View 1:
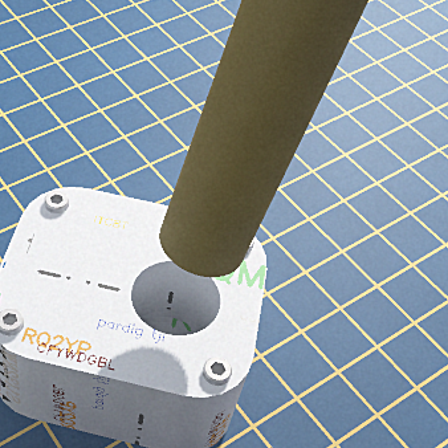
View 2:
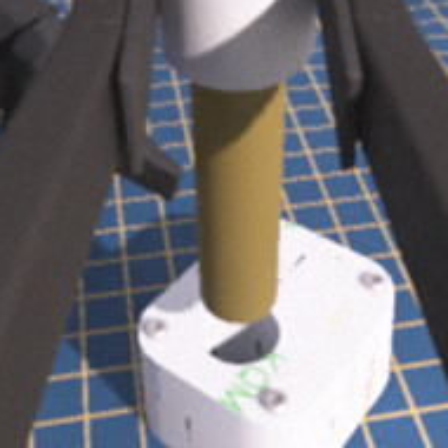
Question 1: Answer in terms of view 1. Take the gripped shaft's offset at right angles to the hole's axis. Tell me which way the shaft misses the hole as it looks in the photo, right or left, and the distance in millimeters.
Right, 2 millimeters
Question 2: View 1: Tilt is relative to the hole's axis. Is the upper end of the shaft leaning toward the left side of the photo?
No
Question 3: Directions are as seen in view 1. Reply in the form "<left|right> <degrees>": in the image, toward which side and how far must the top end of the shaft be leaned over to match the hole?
left 7
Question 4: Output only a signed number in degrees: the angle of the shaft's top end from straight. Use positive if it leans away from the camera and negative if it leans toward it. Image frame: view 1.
6
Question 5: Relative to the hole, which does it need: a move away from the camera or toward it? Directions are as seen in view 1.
toward
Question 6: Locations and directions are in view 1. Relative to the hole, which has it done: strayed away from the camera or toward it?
away
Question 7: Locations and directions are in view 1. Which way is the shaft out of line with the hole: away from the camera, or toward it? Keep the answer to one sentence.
It is out of line away from the camera.
